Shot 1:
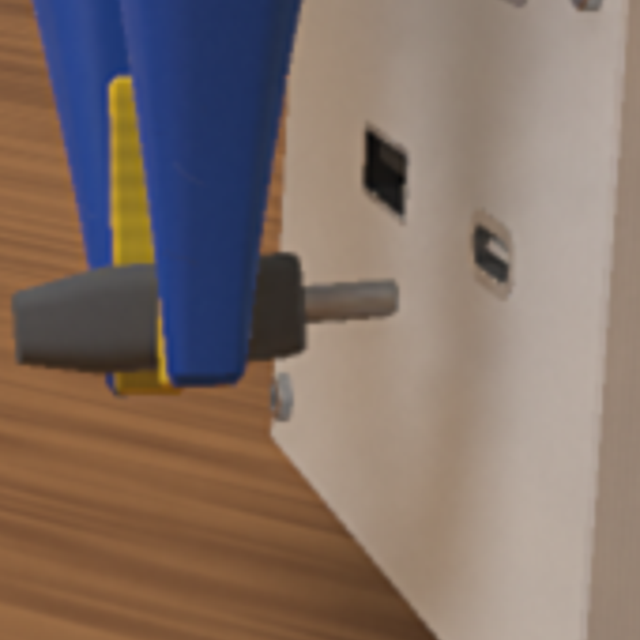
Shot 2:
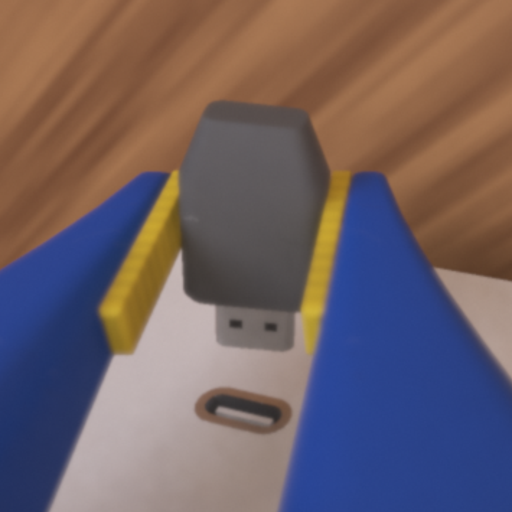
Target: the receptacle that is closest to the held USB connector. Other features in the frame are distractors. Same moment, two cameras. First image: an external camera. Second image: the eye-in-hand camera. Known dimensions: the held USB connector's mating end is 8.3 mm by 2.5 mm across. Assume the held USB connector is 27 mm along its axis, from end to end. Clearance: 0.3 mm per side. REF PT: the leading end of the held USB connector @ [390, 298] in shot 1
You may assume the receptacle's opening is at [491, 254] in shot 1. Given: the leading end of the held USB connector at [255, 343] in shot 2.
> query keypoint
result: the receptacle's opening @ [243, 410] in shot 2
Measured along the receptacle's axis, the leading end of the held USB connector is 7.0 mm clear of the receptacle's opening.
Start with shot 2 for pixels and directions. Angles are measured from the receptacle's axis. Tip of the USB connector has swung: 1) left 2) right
1

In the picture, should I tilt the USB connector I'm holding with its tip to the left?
No

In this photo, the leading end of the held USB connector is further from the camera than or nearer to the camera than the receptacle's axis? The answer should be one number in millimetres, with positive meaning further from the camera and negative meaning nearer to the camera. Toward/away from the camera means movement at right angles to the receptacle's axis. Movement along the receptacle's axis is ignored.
2.3

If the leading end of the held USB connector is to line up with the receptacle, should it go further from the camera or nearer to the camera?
Nearer

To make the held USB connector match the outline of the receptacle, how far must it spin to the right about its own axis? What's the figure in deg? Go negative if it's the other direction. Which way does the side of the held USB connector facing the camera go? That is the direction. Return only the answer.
-17

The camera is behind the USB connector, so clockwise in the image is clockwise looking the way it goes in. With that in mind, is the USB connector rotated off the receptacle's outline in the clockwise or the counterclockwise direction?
It's rotated off in the counterclockwise direction.
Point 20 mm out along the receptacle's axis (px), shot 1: [217, 256]
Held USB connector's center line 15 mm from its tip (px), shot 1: [181, 315]
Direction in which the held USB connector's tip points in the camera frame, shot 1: [0.98, -0.07, 0.16]
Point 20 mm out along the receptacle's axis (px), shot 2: [215, 261]
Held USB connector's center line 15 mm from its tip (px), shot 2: [255, 222]
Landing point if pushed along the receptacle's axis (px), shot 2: [263, 390]
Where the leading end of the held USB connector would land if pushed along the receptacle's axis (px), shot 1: [485, 297]

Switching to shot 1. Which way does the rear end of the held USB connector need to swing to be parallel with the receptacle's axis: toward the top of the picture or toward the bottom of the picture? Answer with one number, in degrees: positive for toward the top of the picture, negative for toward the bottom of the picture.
4

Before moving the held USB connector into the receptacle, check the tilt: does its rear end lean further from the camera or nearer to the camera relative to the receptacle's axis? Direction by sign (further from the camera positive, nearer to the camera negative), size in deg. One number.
7

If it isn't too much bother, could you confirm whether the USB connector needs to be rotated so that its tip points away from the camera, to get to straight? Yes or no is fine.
Yes
